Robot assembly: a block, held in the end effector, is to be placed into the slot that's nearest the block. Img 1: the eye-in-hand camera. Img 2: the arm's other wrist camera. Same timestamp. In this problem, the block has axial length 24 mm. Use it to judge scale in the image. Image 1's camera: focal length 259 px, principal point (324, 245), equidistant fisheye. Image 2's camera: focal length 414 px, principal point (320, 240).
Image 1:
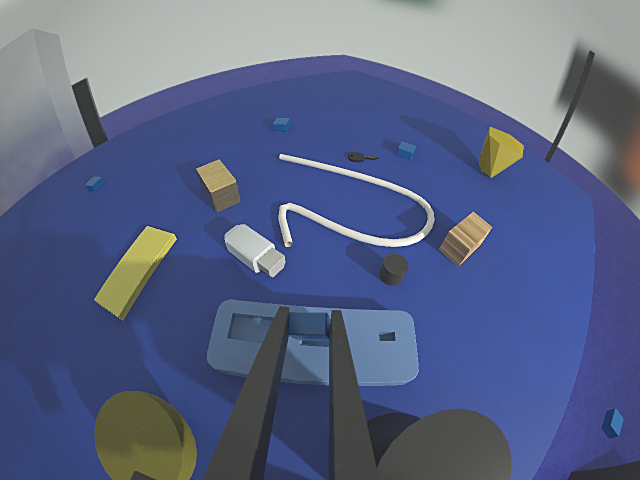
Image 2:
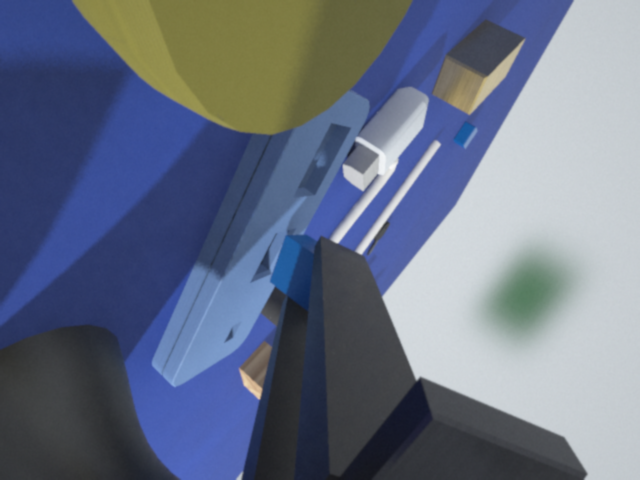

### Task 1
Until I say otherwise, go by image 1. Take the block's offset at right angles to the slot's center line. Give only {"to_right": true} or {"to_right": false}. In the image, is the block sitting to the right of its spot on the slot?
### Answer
{"to_right": false}
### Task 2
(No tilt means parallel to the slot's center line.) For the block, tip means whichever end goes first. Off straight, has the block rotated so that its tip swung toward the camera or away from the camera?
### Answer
Away from the camera
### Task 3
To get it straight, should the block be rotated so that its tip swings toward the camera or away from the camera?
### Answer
Toward the camera
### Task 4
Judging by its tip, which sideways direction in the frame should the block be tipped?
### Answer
Left
